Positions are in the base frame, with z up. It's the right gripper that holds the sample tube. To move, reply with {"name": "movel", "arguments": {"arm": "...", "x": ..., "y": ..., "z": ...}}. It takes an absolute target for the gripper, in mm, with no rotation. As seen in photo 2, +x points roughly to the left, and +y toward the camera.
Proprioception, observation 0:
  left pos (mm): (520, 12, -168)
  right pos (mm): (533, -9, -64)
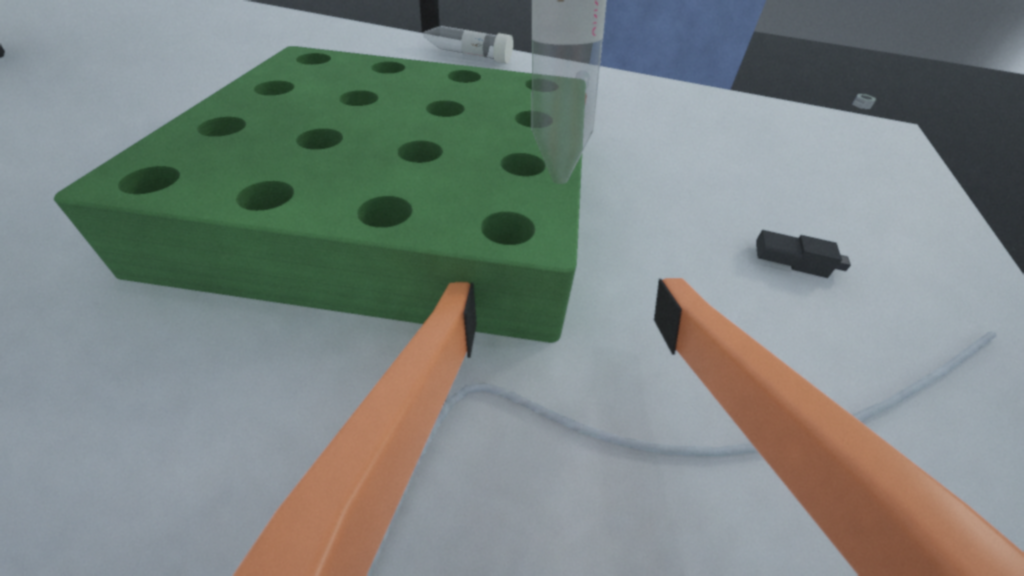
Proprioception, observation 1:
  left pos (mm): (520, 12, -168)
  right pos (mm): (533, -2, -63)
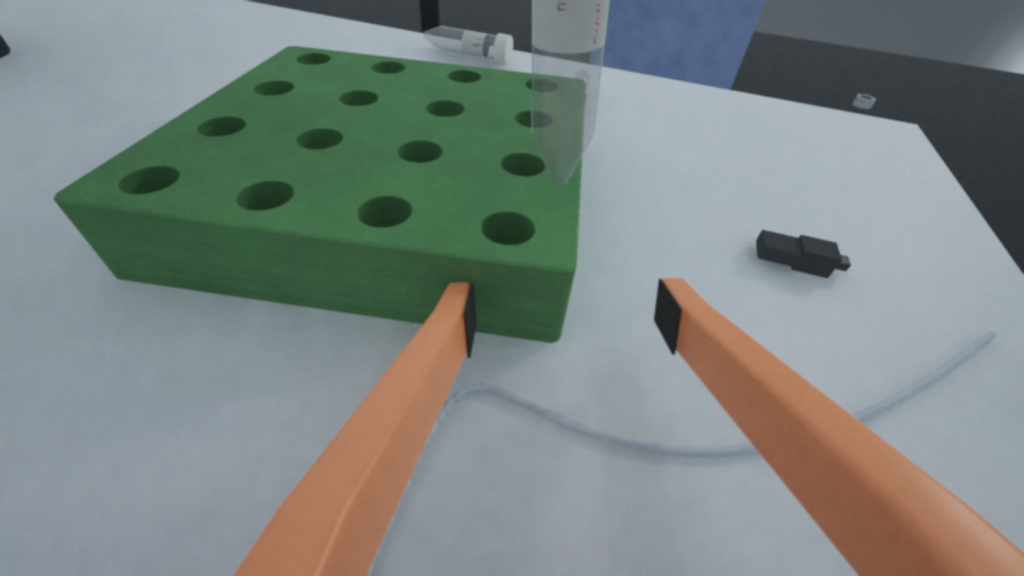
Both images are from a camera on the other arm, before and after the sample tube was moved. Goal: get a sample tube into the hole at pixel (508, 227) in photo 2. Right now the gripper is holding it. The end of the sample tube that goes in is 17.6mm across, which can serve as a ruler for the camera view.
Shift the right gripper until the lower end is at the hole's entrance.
{"name": "movel", "arguments": {"arm": "right", "x": 548, "y": -8, "z": -87}}
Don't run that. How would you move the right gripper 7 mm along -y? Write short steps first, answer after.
Now at (533, -2, -63)
Move by (0, -7, 0)
x: 533 + 0 = 533
y: -2 - 7 = -9
z: -63 + 0 = -63
Answer: {"name": "movel", "arguments": {"arm": "right", "x": 533, "y": -9, "z": -63}}
